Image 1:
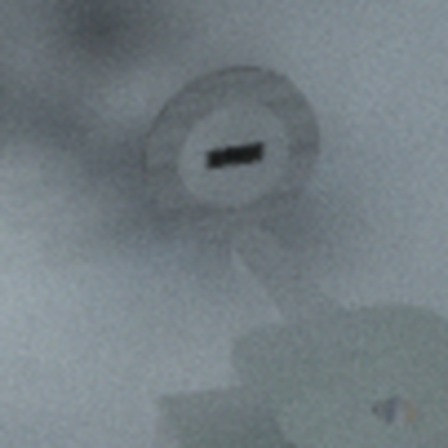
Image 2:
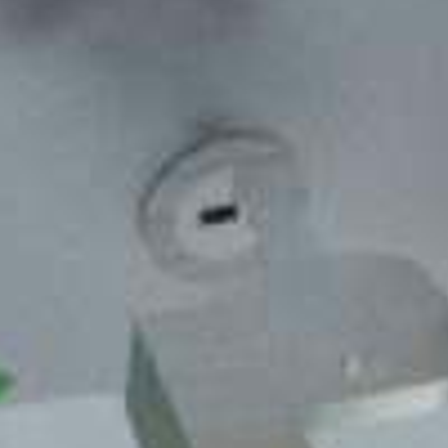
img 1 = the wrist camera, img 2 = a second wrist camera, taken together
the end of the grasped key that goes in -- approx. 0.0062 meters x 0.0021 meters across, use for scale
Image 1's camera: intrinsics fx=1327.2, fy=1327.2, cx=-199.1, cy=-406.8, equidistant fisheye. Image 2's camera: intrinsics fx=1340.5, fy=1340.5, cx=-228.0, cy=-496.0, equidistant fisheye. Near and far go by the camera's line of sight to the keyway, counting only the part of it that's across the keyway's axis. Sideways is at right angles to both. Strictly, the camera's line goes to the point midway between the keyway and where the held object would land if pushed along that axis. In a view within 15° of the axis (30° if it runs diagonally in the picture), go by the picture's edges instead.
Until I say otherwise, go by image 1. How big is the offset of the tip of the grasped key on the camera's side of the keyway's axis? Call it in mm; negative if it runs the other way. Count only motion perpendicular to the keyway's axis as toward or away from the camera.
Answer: -6

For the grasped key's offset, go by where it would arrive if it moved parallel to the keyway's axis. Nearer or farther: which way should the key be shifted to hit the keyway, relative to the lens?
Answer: Nearer

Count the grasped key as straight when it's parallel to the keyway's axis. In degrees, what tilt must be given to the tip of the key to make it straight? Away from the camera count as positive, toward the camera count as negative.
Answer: +2°

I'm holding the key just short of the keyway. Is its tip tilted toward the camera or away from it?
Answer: Toward the camera.

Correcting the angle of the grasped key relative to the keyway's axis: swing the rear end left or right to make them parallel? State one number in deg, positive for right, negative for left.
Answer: -1

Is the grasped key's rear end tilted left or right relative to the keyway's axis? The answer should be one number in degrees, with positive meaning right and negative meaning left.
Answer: +1
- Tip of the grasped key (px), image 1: [248, 236]
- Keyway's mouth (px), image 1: [234, 156]
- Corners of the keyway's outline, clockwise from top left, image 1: [205, 150], [263, 141], [262, 161], [205, 170]
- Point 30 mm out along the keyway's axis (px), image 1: [336, 284]
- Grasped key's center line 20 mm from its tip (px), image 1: [320, 329]
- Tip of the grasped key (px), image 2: [241, 177]
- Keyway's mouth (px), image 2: [227, 213]
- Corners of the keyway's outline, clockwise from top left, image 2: [199, 209], [255, 200], [253, 217], [198, 227]
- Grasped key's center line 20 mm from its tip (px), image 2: [300, 276]
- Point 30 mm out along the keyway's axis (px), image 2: [321, 371]
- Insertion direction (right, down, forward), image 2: [0.00, -0.02, 1.00]
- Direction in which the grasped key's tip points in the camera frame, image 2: [0.04, -0.01, 1.00]
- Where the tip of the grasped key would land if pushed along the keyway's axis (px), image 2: [228, 156]
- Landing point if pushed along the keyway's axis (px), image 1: [235, 217]

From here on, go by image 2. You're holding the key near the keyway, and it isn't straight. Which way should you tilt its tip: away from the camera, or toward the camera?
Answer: toward
